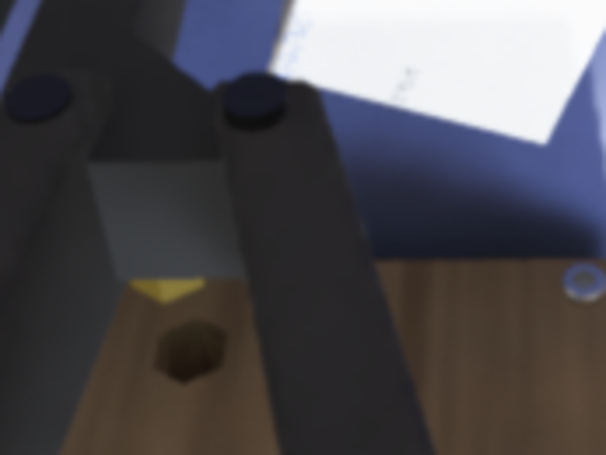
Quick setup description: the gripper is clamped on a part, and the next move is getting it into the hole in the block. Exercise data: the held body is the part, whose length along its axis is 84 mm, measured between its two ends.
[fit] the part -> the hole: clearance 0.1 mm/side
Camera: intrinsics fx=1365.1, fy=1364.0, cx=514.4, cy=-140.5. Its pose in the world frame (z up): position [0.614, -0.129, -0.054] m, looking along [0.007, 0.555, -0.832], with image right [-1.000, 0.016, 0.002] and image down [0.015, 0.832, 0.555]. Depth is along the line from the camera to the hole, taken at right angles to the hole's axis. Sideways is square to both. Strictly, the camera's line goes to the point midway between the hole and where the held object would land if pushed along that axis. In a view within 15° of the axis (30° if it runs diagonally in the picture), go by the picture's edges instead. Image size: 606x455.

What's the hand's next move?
It's lined up and straight, so push it straight in.
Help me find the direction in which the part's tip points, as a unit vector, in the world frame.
[0.00, 1.00, 0.00]
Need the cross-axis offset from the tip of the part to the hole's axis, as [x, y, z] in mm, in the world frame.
[0.0, 0.0, 0.0]
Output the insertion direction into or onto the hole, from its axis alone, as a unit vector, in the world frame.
[0.00, 1.00, 0.00]
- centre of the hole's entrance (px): (191, 350)
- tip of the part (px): (172, 269)
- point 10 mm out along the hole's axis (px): (179, 298)
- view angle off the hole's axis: 38.7°
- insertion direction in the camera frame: [0.02, 0.83, 0.56]
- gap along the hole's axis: 15 mm
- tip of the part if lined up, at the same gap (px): (172, 269)
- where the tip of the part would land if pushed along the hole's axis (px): (191, 350)
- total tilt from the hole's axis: 0.1°
